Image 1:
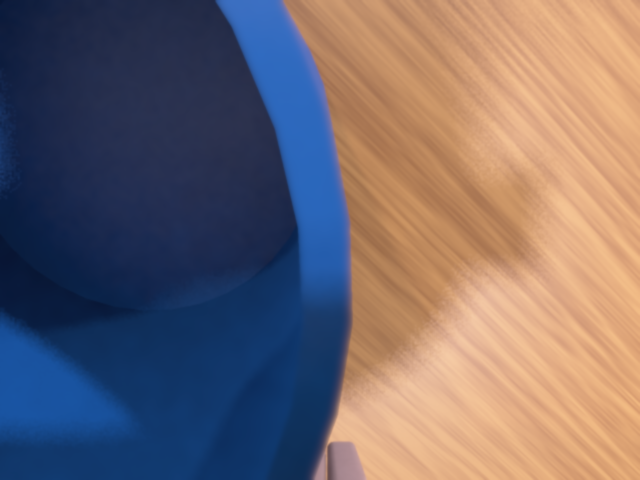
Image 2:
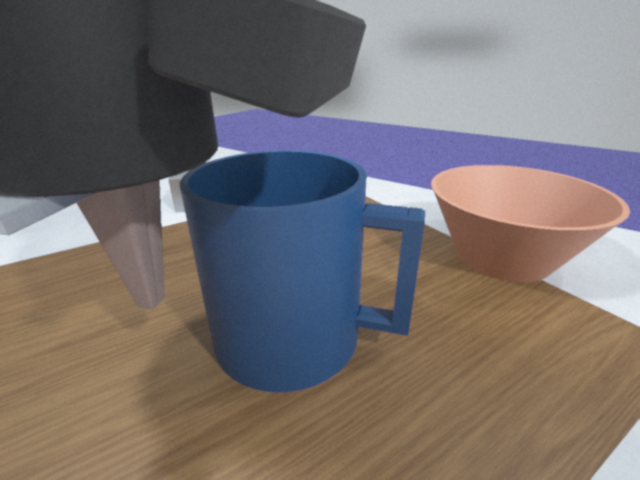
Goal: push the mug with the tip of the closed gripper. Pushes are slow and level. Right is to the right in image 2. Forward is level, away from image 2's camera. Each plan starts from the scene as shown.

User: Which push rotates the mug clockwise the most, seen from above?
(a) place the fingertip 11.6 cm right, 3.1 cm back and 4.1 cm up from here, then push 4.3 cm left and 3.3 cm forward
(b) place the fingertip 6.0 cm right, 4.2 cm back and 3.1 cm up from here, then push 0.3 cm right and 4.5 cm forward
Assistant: (a)

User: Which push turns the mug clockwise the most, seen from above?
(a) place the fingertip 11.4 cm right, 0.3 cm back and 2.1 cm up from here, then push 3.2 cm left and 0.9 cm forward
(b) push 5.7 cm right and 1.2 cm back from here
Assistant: (a)
